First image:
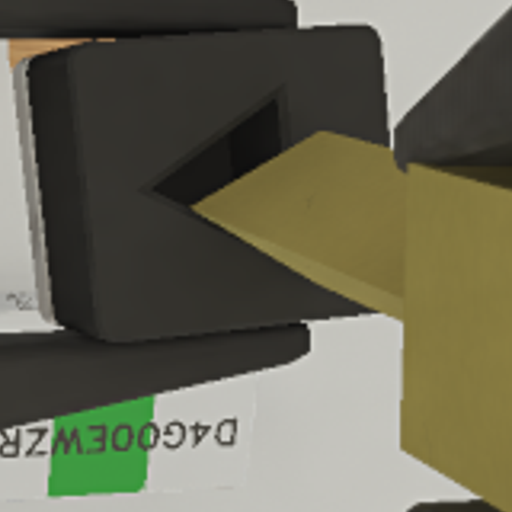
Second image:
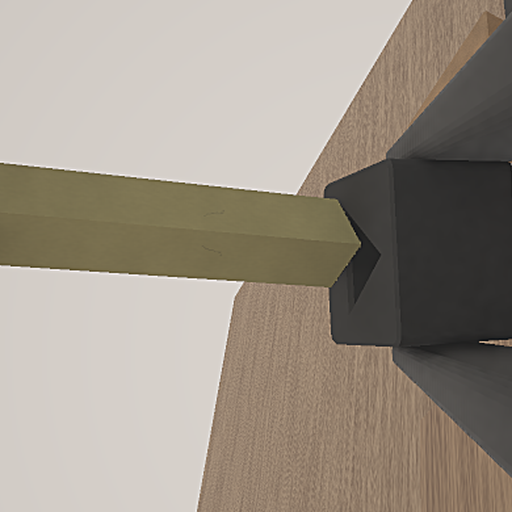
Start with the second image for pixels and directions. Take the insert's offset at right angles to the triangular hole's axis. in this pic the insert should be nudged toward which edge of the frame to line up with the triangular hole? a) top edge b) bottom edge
b
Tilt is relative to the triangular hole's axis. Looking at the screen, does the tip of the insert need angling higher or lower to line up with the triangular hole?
Higher
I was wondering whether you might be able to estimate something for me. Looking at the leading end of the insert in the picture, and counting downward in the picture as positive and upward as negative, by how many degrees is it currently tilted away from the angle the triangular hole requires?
+6°
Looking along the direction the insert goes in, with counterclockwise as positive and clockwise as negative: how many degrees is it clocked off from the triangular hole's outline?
-5°
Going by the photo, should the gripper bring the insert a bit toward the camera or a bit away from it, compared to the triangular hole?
A bit toward the camera, 2.3 mm.
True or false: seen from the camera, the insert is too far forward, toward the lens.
False
